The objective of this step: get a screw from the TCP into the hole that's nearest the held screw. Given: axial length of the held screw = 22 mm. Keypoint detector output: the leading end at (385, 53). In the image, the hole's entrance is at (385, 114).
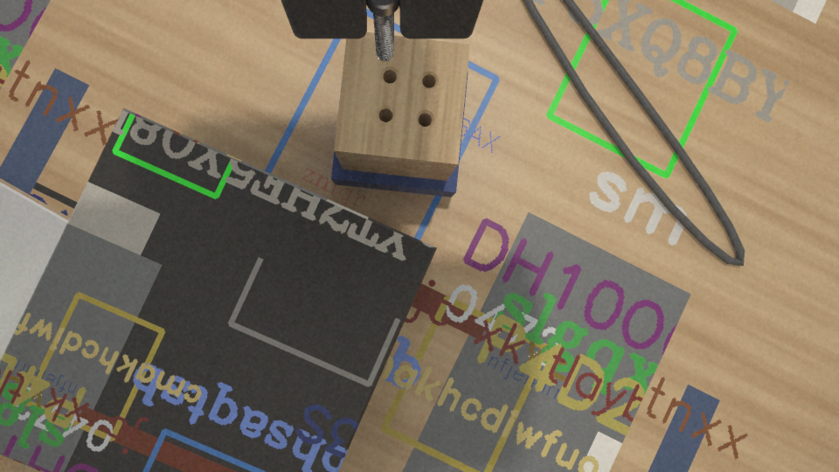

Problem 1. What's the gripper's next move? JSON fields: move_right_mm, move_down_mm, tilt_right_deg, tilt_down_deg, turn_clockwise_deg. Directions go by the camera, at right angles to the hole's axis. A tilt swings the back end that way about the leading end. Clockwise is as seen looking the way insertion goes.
{"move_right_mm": 0.0, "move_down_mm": 0.0, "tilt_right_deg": 0, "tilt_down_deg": 0, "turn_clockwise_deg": 0}
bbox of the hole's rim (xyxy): [378, 107, 392, 121]
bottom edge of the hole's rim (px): (385, 121)
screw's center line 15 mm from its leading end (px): (383, 15)
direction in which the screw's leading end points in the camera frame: [-0.05, 0.05, 1.00]
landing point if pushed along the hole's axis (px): (386, 114)
